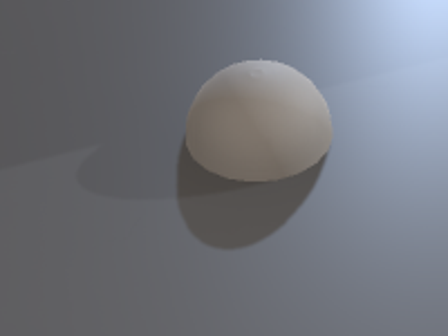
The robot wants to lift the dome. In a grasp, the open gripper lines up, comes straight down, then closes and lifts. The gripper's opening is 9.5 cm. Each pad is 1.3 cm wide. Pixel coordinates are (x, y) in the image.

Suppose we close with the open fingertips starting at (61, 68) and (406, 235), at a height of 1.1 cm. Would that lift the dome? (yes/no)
no
